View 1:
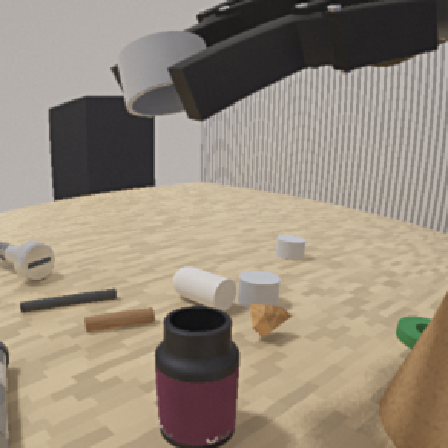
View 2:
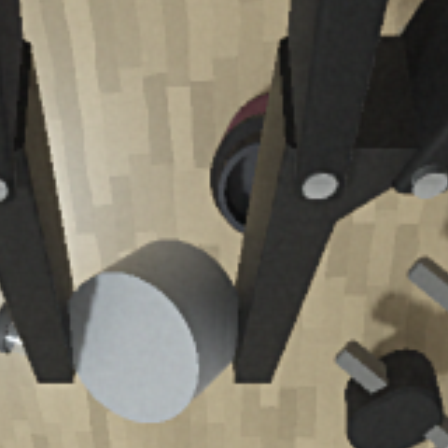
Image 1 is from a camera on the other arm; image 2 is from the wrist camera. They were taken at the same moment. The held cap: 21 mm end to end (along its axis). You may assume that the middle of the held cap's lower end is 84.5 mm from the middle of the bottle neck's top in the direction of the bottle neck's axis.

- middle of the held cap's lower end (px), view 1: [171, 99]
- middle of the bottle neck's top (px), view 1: [197, 319]
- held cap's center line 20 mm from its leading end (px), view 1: [161, 55]
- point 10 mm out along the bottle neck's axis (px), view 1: [197, 295]
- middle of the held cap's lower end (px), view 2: [178, 313]
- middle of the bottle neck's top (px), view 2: [261, 191]
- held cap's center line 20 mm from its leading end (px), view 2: [130, 350]
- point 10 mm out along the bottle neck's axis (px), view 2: [258, 201]
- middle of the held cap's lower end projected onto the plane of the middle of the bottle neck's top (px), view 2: [221, 202]
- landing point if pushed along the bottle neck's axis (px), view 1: [173, 311]
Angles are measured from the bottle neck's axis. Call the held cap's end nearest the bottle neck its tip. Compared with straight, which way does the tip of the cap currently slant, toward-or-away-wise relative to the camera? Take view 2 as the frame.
Toward the camera
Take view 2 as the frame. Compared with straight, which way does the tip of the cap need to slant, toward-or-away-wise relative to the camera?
Away from the camera
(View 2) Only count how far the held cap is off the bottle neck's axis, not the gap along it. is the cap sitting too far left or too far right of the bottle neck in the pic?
too far left
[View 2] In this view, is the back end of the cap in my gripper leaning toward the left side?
Yes
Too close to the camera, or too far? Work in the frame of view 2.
Too far.
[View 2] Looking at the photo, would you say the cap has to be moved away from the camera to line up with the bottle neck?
No
